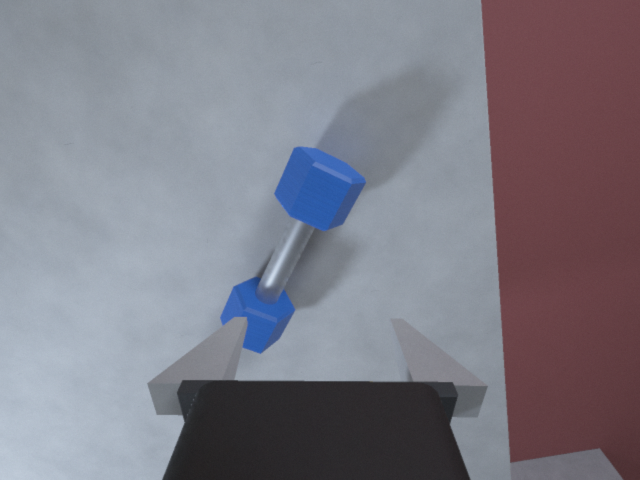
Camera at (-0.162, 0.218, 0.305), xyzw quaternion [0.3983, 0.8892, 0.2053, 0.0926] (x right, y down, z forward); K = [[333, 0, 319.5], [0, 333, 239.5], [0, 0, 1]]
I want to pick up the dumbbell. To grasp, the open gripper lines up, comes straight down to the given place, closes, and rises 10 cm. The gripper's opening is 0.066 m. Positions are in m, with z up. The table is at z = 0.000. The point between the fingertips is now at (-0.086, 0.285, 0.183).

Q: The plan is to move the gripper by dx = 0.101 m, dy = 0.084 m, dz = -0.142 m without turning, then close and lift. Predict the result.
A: A finger hits the dumbbell on the way in.

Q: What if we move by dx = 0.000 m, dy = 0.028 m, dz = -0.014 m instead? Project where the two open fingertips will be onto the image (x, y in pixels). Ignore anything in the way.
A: (295, 332) and (421, 333)

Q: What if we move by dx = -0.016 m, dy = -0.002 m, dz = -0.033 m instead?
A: (273, 260) and (396, 261)
